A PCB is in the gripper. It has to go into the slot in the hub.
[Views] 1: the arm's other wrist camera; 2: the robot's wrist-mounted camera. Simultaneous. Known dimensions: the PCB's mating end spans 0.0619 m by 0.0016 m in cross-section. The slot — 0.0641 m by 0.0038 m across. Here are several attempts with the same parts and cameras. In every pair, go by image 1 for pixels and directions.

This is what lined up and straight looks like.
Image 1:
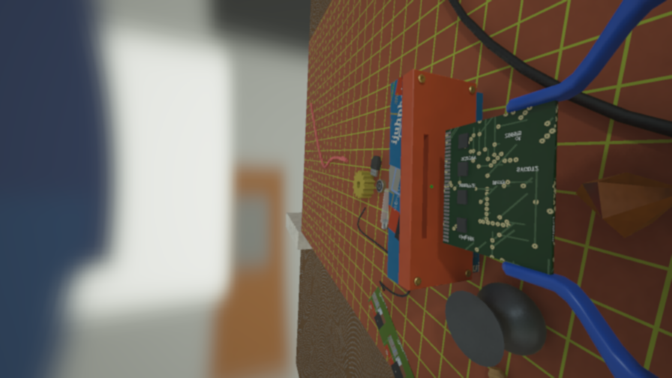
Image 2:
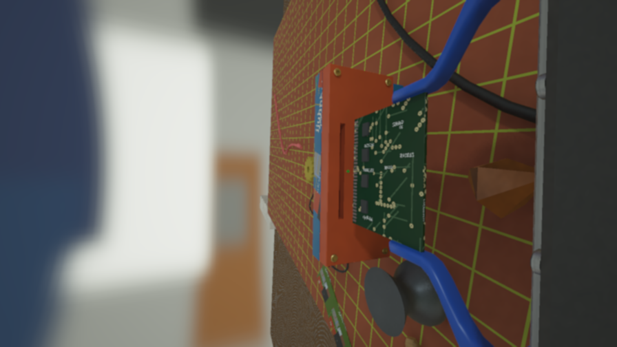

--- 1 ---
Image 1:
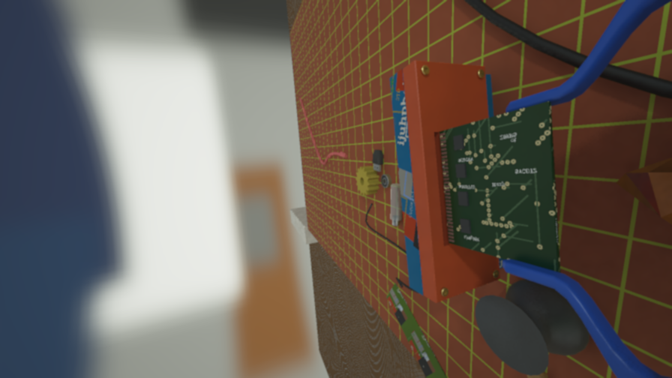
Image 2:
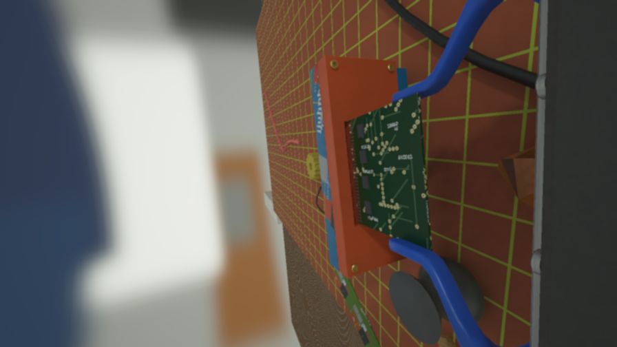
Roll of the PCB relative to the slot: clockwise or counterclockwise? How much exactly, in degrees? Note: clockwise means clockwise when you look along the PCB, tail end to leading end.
0.0 deg

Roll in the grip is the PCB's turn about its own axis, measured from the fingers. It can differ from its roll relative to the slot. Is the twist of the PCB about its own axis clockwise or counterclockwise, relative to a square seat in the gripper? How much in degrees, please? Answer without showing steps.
7.8 deg counterclockwise

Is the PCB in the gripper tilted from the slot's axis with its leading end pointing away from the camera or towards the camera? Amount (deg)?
0.0 deg

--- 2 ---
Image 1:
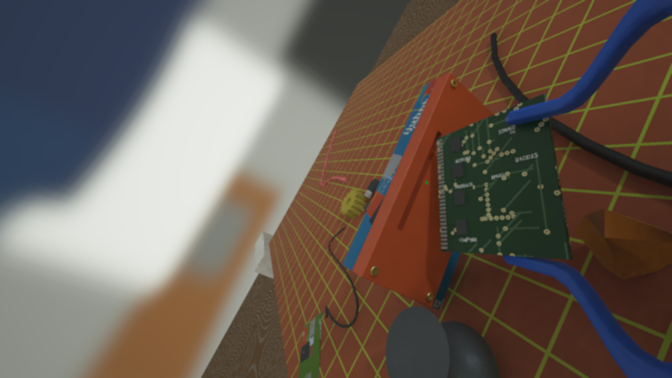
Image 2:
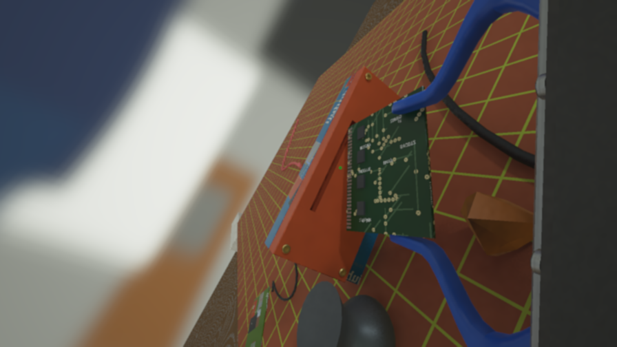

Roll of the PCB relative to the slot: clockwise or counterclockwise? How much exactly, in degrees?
19.8 deg counterclockwise

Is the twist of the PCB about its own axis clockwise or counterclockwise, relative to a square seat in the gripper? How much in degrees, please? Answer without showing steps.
8.5 deg clockwise

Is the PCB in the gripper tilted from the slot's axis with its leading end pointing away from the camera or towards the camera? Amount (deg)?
7.2 deg towards

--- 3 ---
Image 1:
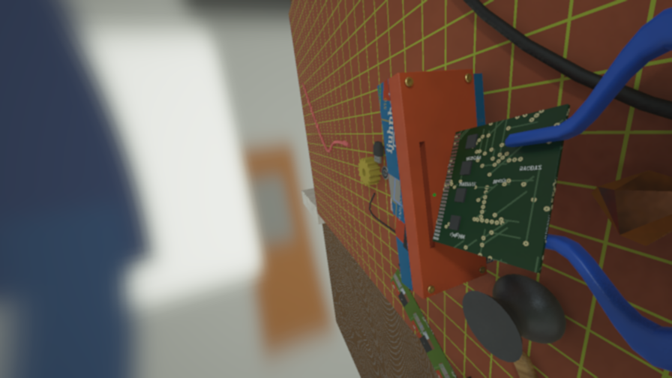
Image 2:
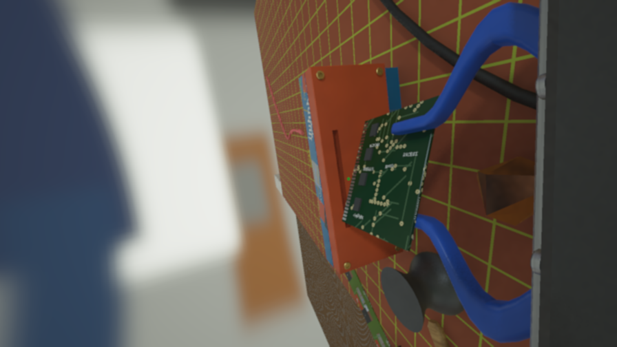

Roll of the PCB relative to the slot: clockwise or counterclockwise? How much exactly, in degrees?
25.6 deg clockwise

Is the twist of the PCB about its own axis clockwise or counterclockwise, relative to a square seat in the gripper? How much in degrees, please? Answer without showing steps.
13.9 deg clockwise

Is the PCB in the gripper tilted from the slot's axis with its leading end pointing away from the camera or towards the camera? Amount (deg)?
2.0 deg towards

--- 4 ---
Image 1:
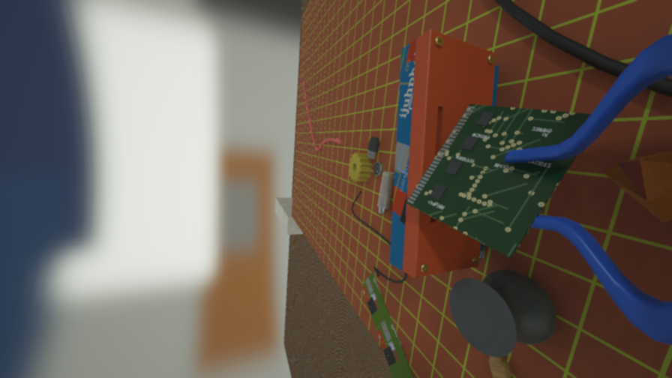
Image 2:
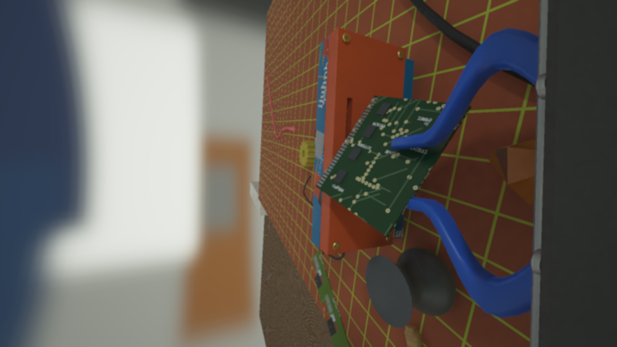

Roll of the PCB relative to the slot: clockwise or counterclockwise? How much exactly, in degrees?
28.5 deg clockwise

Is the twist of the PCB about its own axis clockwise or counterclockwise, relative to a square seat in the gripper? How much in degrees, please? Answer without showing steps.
26.0 deg clockwise

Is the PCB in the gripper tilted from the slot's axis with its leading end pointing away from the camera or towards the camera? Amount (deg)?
10.5 deg towards

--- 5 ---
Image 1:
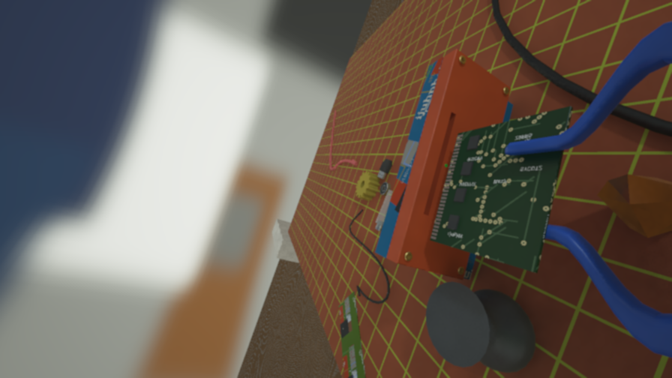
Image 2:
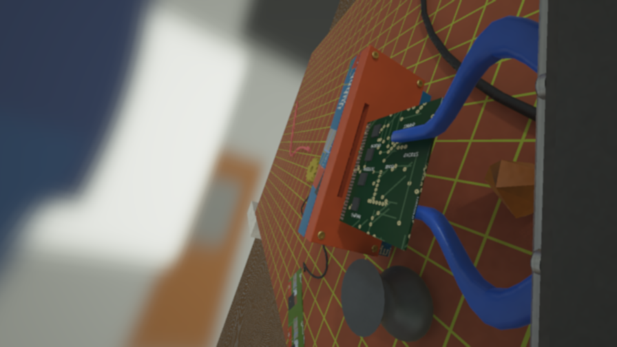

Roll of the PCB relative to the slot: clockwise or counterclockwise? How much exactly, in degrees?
0.3 deg counterclockwise

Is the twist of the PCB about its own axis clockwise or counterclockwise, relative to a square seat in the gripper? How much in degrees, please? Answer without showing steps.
17.3 deg clockwise

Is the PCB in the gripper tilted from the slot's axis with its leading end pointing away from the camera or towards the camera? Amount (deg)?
0.0 deg
